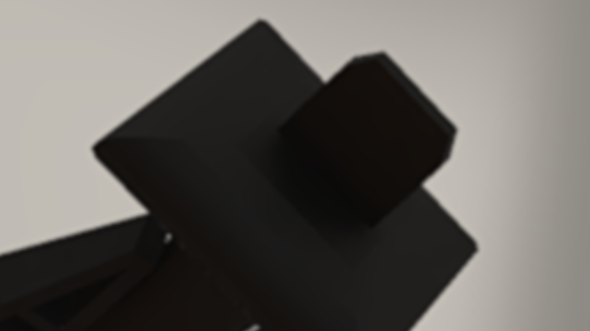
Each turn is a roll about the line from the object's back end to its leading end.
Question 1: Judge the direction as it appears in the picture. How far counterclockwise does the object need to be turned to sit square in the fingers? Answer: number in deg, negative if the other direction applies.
19
